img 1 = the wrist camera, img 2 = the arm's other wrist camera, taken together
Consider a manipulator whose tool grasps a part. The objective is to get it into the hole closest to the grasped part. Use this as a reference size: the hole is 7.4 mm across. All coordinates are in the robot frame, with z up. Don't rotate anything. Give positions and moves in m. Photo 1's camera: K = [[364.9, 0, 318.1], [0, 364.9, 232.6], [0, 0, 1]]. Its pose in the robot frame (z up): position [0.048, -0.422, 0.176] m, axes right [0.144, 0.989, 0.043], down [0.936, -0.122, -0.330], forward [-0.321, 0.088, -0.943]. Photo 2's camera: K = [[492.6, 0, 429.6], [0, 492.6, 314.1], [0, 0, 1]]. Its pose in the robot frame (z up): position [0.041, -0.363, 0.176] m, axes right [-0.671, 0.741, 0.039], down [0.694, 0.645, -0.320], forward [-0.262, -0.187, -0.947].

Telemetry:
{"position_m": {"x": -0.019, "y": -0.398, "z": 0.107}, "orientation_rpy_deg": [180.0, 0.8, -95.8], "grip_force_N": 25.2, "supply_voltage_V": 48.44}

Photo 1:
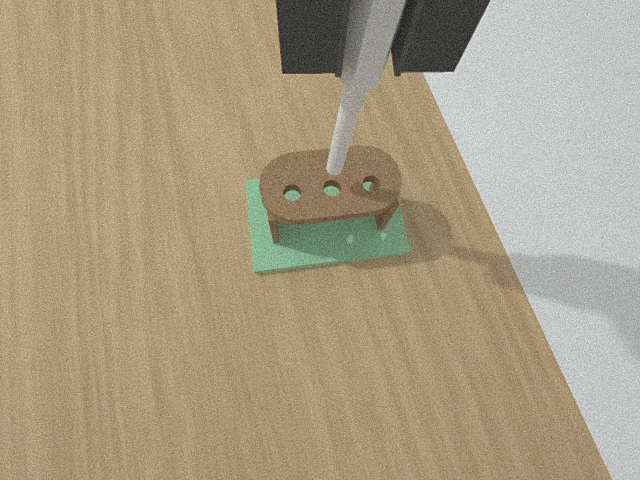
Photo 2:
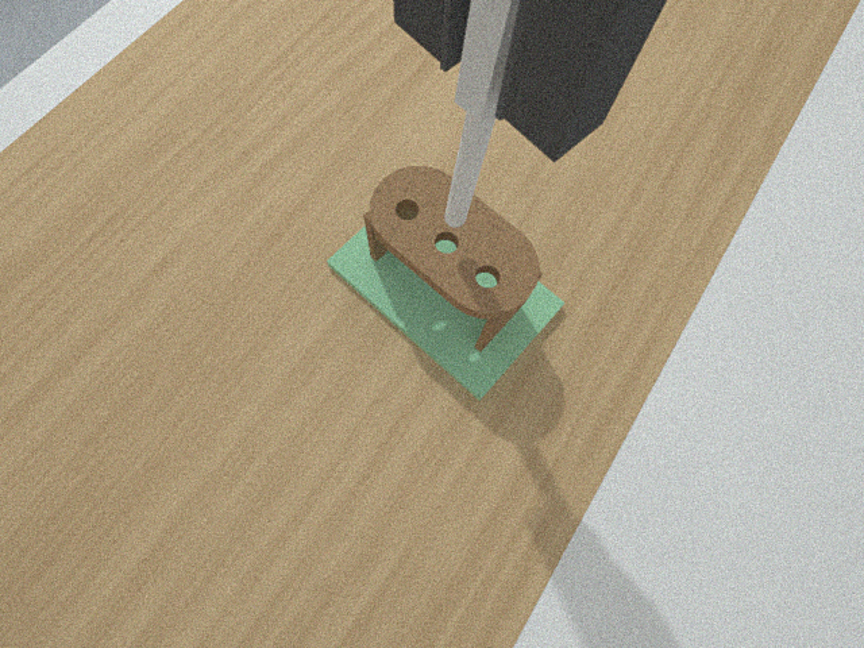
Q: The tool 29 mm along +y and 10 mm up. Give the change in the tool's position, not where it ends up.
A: {"x": 0.000, "y": 0.029, "z": 0.010}
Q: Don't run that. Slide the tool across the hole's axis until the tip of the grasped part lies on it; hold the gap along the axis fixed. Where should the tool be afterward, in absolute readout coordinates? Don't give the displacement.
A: {"x": -0.017, "y": -0.398, "z": 0.107}
